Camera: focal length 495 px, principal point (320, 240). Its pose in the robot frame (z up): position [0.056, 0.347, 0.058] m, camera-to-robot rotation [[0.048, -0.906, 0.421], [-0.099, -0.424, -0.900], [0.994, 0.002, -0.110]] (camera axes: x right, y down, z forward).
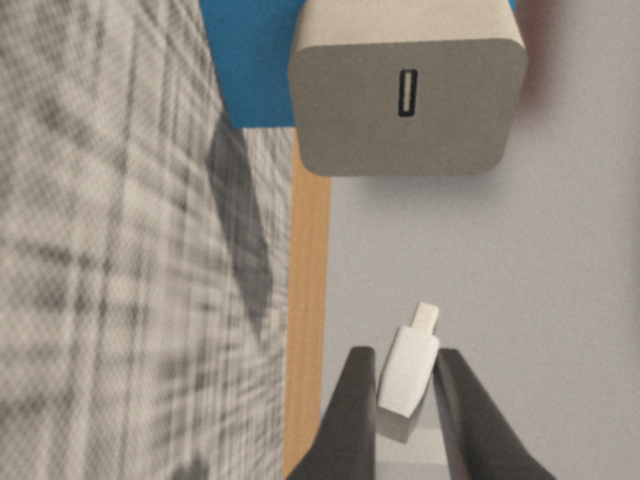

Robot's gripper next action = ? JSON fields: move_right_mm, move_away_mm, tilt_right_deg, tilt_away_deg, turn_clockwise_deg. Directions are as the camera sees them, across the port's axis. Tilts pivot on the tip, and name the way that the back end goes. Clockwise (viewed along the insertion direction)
{"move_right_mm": -0.6, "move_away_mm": -13.2, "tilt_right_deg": 19, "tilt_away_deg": 2, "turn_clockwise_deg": 0}

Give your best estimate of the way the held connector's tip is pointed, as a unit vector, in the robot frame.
[0.92, -0.23, 0.33]

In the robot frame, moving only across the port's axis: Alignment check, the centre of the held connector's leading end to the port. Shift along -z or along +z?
-z

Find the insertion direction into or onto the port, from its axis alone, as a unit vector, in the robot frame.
[0.97, -0.24, 0.00]

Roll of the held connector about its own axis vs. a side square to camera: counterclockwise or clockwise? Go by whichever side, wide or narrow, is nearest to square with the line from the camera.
Counterclockwise

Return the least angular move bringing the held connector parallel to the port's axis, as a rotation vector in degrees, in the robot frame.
[5, 19, 0]
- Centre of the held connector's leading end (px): (425, 322)
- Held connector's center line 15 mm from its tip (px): (406, 379)
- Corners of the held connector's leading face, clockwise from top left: (418, 300), (439, 307), (432, 342), (413, 336)
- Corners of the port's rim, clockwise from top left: (399, 69), (418, 68), (414, 116), (397, 117)
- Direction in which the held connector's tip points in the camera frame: [0.40, -0.73, 0.55]
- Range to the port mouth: 15.9 cm
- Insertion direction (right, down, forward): [0.07, -0.77, 0.63]
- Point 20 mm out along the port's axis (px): (410, 136)

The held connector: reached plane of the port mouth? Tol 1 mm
No
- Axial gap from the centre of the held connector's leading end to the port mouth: 71.6 mm
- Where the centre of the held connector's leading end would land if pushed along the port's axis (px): (411, 128)
